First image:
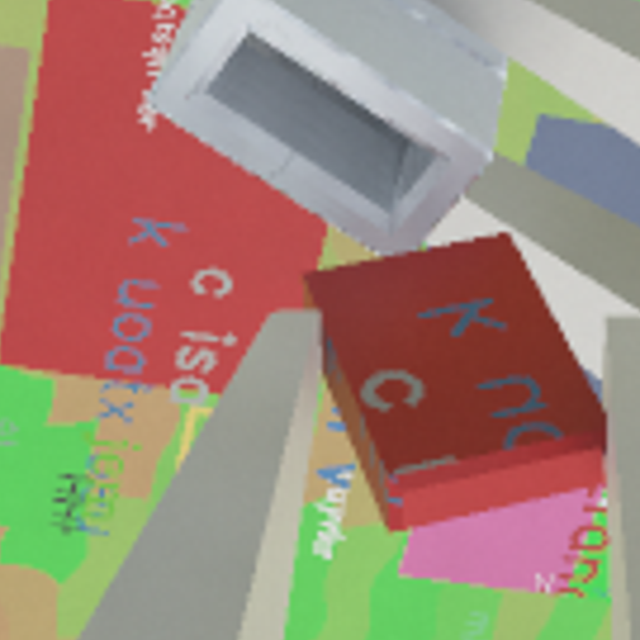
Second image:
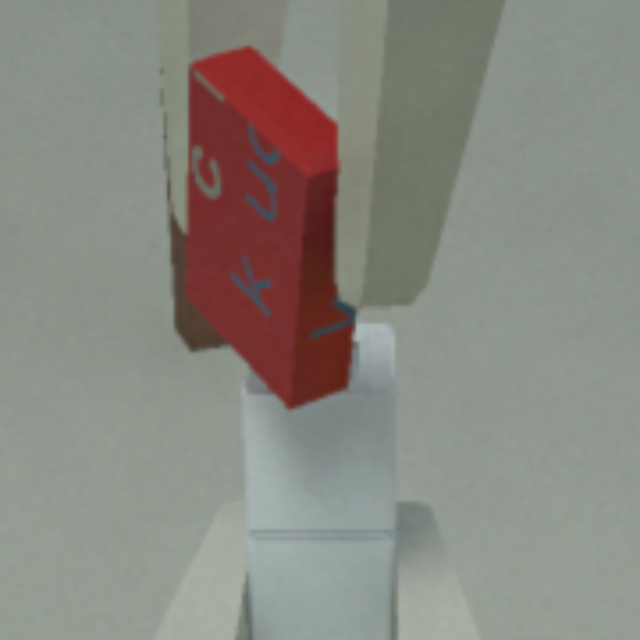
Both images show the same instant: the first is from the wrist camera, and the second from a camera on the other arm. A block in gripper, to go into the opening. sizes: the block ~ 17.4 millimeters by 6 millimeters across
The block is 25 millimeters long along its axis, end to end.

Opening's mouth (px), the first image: [319, 130]

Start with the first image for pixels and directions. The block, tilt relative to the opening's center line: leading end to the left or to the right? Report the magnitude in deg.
25° left

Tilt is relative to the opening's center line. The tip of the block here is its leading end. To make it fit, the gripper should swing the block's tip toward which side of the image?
Right
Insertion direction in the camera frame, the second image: [0.00, 0.93, 0.37]
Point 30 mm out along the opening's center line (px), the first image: [256, 331]

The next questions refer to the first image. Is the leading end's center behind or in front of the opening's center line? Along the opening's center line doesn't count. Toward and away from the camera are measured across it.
Behind

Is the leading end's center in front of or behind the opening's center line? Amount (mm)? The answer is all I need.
9 mm behind
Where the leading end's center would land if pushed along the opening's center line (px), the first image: [408, 250]
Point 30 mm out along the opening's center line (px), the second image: [319, 27]

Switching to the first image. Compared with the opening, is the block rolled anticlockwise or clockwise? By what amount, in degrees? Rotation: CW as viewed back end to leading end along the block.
35° anticlockwise
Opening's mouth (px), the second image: [322, 354]
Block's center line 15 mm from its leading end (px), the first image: [461, 395]
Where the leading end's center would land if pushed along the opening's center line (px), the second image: [265, 389]
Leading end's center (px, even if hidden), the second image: [264, 349]
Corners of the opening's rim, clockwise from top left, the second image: [290, 331], [358, 331], [357, 380], [282, 380]
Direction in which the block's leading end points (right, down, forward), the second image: [-0.09, 0.68, 0.72]
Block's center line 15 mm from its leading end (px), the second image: [273, 208]

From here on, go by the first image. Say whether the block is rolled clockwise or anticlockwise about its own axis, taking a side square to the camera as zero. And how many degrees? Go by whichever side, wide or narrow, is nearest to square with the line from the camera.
19° clockwise
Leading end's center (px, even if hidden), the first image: [403, 272]
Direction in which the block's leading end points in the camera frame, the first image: [-0.32, -0.66, 0.69]

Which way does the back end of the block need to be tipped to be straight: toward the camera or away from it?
The back end needs to be tipped toward the camera.

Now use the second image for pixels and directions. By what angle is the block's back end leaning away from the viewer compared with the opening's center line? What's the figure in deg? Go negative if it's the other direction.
-25

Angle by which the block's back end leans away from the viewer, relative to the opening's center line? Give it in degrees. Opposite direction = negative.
-25
